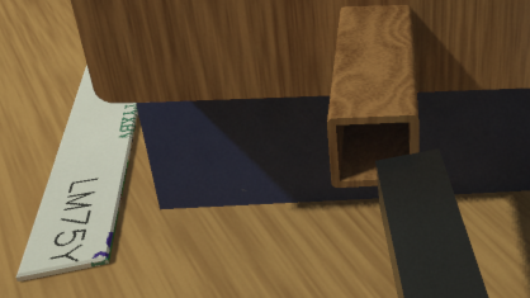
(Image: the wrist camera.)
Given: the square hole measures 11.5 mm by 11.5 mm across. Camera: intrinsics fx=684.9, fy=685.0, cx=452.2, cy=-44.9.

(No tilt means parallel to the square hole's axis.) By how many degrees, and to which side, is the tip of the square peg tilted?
9° to the left
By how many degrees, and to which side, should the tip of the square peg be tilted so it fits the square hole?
9° to the right
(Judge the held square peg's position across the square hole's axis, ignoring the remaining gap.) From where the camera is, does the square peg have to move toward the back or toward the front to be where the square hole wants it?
front
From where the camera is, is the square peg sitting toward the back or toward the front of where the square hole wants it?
back
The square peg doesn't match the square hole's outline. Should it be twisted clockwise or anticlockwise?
clockwise
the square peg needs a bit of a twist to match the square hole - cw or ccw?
cw
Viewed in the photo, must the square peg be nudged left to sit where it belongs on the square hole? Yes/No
Yes
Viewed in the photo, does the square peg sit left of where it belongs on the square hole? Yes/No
No
